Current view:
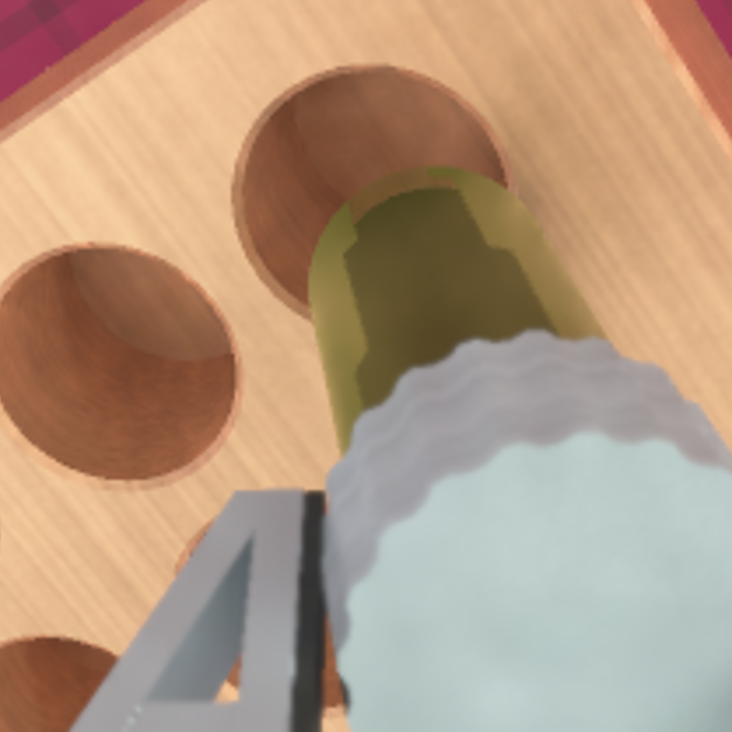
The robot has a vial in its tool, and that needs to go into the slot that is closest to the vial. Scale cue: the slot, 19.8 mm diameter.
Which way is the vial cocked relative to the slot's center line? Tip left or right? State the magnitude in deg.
left, 11.0°

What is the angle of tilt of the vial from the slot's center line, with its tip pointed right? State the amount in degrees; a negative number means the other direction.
-11.0

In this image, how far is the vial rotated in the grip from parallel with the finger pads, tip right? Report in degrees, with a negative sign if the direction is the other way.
-5.6

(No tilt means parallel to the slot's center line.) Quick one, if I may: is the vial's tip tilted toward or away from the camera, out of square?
Away

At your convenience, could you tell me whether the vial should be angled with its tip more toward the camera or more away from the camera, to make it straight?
Toward

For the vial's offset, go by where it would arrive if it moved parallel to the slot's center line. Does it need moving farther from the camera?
No.

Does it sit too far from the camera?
Yes.

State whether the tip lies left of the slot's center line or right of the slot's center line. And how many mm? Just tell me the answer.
right, 5.6 mm
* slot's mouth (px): (373,206)
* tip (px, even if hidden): (429,282)
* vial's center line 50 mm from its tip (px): (551,591)
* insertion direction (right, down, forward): [0.12, -0.44, 0.89]
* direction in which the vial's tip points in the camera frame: [-0.10, -0.39, 0.92]
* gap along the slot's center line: 4.0 mm
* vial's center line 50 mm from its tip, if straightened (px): (328,645)
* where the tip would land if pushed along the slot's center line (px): (434,262)
